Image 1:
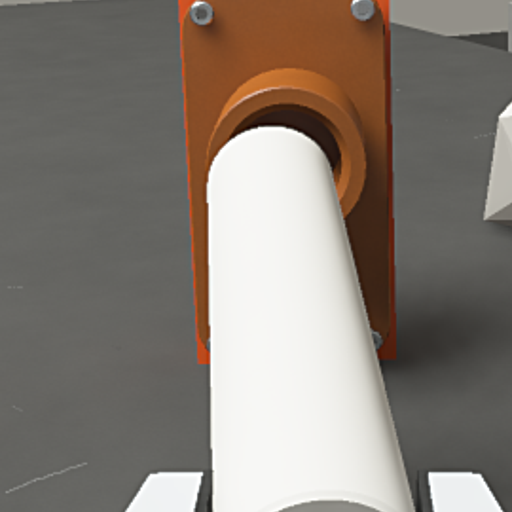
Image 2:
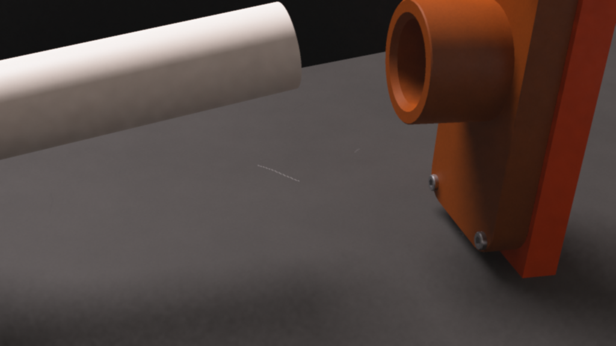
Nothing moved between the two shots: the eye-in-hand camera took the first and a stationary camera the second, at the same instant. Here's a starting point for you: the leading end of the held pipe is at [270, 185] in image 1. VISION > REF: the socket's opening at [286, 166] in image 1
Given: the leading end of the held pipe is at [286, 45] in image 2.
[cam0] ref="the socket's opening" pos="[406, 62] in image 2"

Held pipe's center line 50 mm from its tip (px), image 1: [286, 308]
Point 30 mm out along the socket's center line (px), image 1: [281, 200]
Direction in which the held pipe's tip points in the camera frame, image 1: [-0.10, -0.36, 0.93]
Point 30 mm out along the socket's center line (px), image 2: [311, 64]
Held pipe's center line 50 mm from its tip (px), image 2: [116, 84]
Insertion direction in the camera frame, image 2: [0.97, -0.06, 0.25]
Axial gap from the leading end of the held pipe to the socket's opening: 37.6 mm
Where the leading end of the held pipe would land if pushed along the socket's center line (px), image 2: [406, 43]
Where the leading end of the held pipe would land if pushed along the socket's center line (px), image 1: [278, 144]
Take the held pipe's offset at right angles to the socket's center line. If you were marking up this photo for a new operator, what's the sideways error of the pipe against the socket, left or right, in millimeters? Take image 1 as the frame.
Left, 1.9 mm
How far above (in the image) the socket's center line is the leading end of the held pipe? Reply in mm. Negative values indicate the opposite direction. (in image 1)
5.3
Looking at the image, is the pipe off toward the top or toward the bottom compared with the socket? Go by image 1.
It's off toward the top of the image.
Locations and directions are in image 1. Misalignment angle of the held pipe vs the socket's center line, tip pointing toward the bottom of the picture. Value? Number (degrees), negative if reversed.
-10
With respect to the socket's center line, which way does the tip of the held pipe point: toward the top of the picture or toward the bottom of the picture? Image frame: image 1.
Up
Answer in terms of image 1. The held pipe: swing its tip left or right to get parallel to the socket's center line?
Right
